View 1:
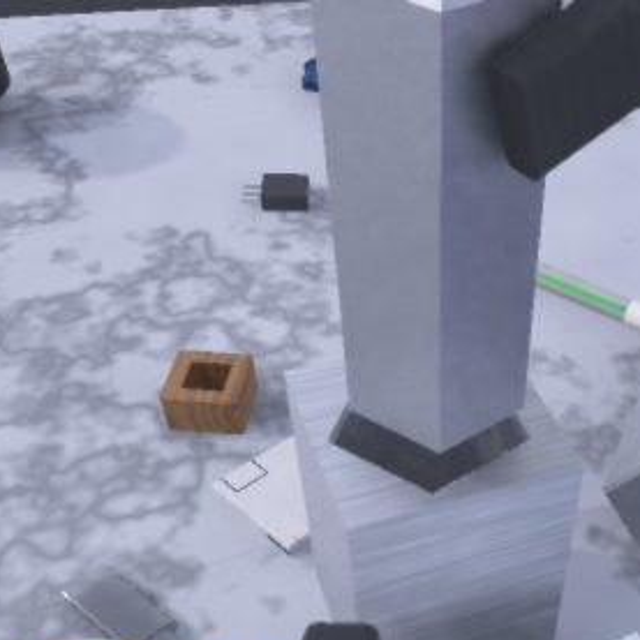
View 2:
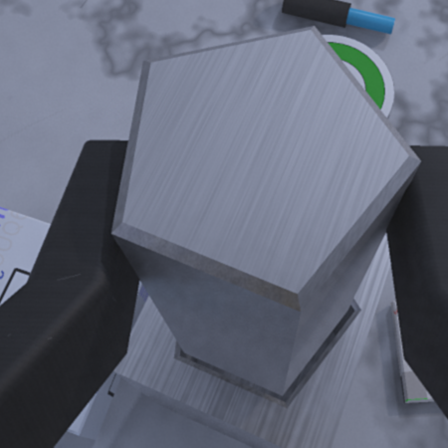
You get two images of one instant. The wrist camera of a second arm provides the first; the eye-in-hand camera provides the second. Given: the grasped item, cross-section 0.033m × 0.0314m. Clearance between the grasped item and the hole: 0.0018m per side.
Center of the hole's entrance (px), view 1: [429, 417]
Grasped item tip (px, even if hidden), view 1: [436, 394]
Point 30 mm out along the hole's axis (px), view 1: [428, 288]
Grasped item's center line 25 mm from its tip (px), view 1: [436, 285]
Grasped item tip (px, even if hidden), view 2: [260, 305]
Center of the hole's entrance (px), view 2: [261, 302]
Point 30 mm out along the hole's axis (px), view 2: [261, 263]
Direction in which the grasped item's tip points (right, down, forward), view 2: [-0.01, 0.49, 0.87]
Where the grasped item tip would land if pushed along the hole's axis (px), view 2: [260, 311]
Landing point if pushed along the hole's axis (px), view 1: [436, 414]

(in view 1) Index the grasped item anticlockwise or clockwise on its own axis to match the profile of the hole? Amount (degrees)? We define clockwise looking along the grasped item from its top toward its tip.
0°

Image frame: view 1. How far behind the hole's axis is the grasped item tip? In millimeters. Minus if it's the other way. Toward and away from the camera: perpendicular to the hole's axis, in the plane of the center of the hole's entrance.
+0.9

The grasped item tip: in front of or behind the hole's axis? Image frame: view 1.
Behind

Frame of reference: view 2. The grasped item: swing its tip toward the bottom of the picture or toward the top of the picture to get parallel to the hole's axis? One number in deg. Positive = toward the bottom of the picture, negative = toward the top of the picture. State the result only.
0
